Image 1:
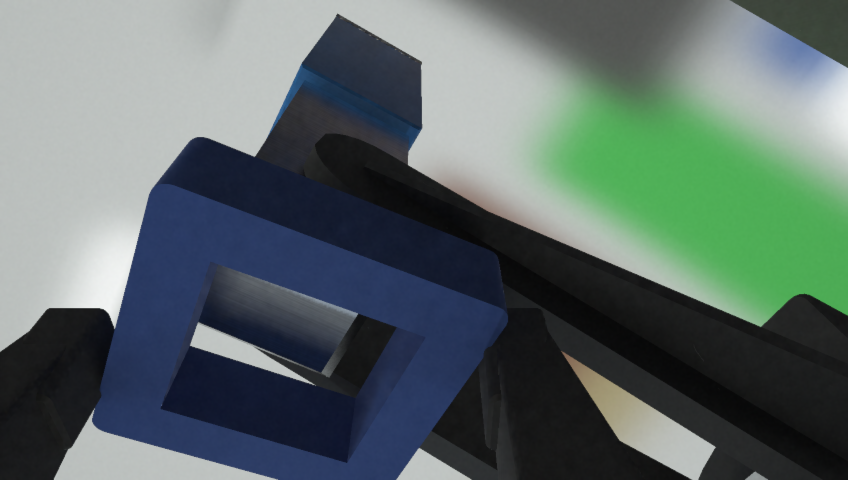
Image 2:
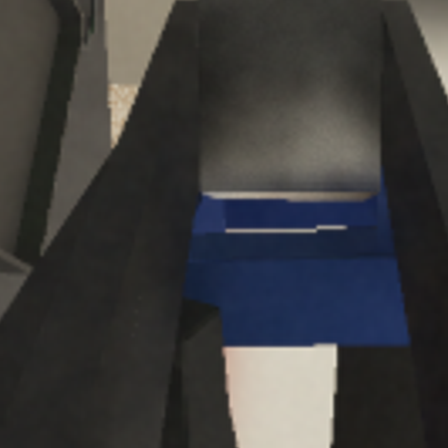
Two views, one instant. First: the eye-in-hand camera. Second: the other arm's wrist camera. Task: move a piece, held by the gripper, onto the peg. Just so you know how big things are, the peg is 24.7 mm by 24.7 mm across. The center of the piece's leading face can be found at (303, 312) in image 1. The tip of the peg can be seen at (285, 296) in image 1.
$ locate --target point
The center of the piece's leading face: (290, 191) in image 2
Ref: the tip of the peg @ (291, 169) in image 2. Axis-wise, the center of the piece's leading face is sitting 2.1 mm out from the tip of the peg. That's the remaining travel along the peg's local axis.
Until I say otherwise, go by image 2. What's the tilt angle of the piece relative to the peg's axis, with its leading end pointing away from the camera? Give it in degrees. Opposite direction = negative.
2

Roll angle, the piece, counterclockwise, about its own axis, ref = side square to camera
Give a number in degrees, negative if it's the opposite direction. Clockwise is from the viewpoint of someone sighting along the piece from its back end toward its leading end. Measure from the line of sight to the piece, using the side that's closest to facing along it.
8

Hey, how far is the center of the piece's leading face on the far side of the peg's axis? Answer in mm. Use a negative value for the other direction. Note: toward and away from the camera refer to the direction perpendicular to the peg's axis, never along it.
-3.1

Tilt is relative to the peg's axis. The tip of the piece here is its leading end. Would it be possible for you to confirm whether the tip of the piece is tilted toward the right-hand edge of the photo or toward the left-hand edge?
It is tilted toward the left-hand edge.

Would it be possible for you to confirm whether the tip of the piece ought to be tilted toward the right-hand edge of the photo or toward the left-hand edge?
It ought to be tilted toward the right-hand edge.

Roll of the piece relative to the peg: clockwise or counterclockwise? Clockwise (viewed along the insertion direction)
counterclockwise

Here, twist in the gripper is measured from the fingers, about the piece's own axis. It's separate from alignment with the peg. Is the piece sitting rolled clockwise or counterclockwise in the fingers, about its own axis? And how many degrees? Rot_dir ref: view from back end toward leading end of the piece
clockwise, 25°
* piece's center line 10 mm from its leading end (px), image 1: (289, 364)
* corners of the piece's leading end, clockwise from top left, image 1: (191, 130), (504, 254), (381, 441), (126, 363)
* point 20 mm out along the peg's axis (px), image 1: (251, 395)
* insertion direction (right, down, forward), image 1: [-0.01, -0.47, 0.88]
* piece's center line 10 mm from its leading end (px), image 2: (295, 256)
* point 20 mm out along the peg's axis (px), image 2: (291, 293)
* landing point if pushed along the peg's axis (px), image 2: (290, 177)
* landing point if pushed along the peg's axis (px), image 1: (305, 304)
